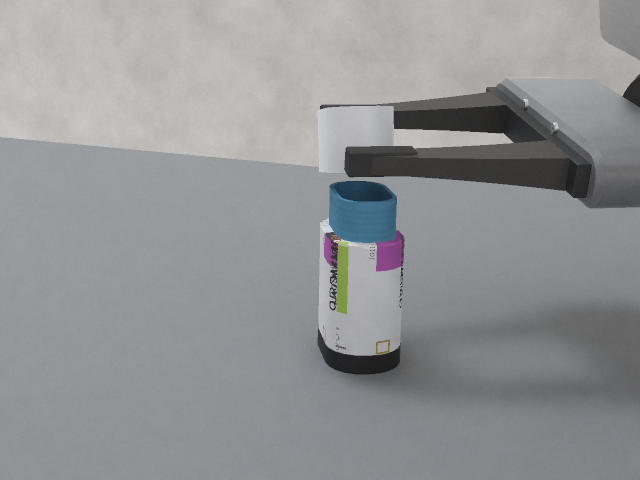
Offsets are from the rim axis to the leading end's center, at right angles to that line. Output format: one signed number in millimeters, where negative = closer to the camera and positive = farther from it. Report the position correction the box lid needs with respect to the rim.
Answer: -10.4
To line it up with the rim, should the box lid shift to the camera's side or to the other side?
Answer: the camera's side
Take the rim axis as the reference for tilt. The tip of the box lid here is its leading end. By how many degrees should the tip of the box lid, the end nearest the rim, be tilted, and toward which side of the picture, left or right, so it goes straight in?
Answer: 3° to the left
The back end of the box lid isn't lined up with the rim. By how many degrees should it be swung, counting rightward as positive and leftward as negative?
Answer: +3°
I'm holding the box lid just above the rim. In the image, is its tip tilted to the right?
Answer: Yes
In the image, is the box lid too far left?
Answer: Yes
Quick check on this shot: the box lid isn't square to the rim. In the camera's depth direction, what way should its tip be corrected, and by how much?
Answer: Away from the camera, 11°
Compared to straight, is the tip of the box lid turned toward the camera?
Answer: Yes
